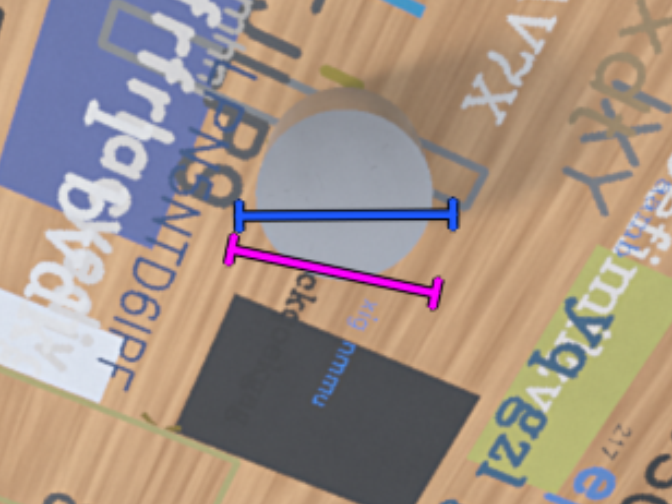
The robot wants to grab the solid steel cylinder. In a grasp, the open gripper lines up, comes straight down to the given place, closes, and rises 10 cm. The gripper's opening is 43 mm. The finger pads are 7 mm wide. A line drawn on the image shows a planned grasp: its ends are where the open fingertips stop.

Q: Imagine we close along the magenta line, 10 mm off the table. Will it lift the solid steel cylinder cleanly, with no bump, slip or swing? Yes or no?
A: No
